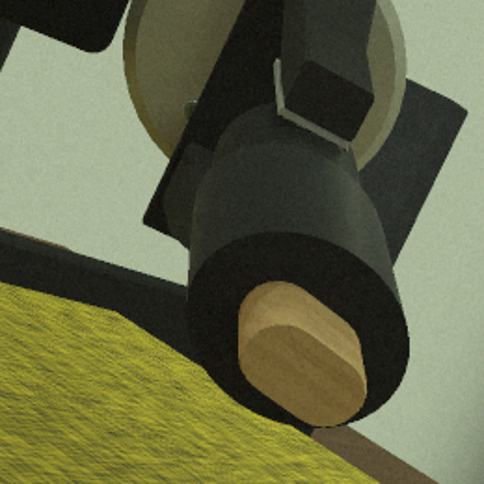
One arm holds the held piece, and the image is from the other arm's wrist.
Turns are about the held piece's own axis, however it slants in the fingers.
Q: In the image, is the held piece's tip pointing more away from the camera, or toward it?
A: toward
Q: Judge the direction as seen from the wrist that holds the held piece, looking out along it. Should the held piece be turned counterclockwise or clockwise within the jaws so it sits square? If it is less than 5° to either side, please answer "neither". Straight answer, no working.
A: clockwise
